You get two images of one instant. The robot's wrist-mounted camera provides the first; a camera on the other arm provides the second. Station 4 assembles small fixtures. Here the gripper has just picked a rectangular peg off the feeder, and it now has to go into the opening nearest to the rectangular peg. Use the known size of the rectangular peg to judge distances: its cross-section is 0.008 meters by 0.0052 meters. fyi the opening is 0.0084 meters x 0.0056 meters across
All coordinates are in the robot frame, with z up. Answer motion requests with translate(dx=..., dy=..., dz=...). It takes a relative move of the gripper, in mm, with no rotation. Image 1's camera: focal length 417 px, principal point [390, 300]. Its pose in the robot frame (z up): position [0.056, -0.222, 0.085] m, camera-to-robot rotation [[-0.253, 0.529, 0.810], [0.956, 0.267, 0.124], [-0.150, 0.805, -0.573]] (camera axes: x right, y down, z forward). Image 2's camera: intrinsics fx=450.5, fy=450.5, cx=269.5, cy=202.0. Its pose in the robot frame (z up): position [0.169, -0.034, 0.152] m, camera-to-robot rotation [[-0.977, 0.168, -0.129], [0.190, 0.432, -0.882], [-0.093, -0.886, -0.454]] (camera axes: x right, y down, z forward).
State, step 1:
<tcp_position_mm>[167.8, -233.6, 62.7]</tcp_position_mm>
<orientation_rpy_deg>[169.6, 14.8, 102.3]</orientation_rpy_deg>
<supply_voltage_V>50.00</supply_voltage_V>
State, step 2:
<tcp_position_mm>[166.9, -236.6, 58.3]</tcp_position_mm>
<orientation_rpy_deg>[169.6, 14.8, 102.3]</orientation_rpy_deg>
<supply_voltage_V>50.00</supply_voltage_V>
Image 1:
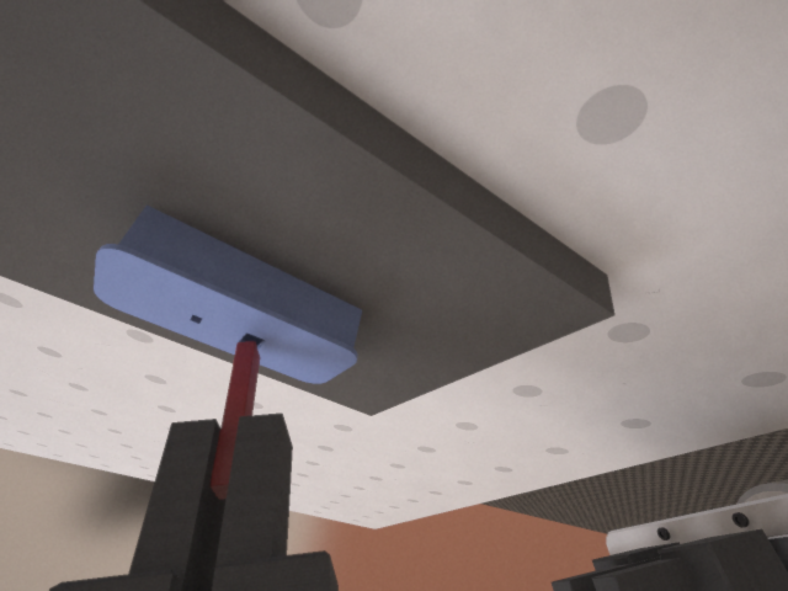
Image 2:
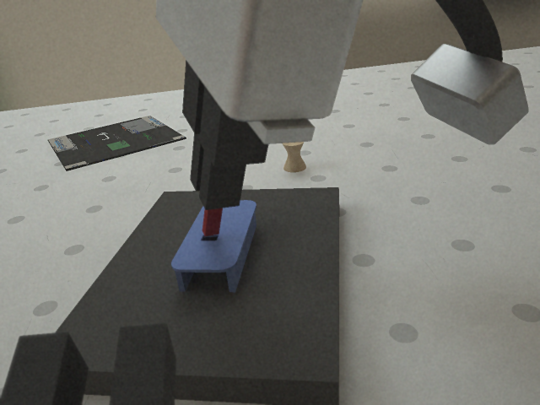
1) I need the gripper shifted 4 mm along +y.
translate(dx=0.0, dy=4.0, dz=0.0)
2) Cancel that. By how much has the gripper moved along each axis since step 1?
[-0.9, -3.0, -4.4]
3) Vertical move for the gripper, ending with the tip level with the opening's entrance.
translate(dx=0.0, dy=0.0, dz=-3.2)
